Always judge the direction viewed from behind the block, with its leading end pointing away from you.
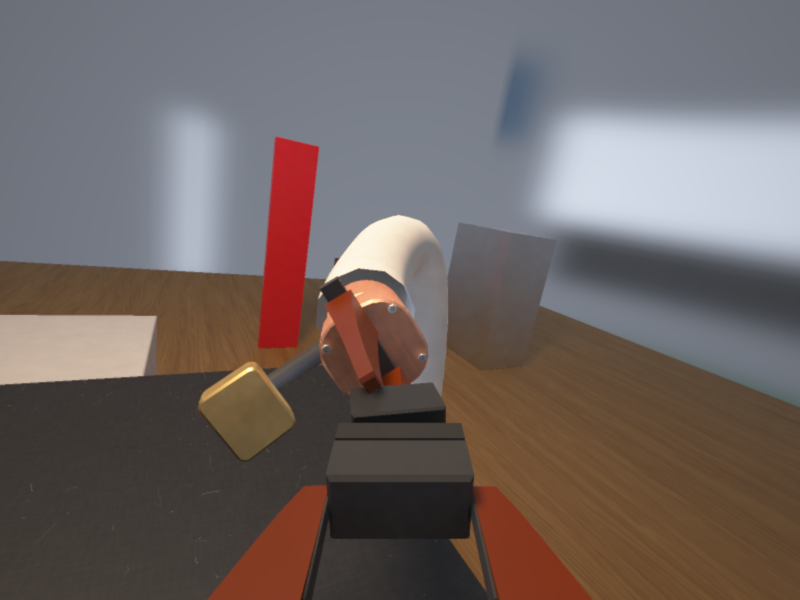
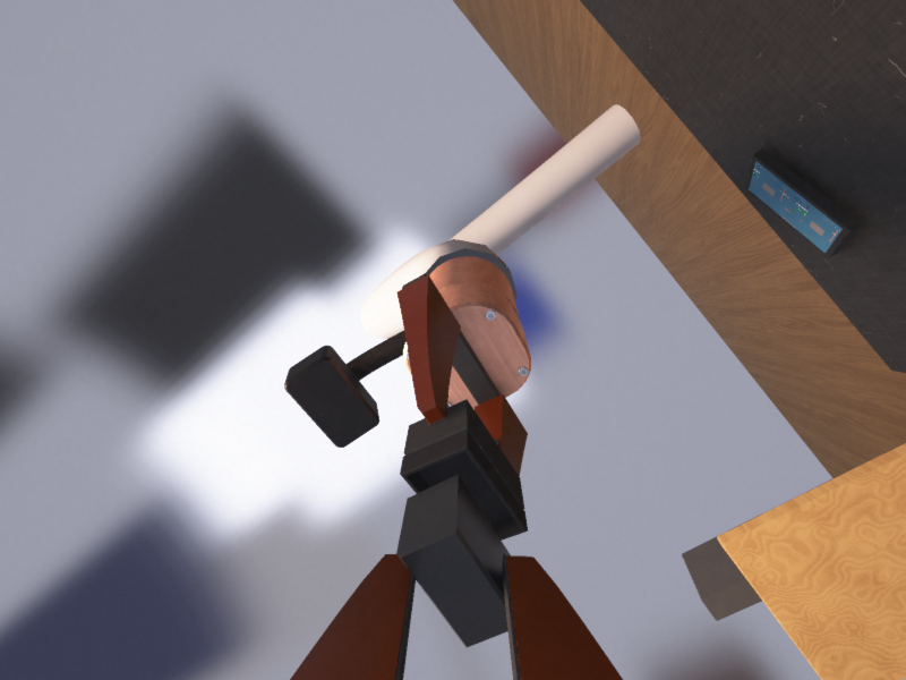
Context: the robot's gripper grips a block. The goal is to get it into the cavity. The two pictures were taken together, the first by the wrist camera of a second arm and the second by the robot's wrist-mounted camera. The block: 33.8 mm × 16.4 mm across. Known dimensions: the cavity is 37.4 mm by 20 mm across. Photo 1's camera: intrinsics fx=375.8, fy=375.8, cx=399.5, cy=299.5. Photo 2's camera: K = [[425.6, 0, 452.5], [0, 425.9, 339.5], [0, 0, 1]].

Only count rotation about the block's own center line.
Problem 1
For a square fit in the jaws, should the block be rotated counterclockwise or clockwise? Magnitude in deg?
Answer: Clockwise, 30°
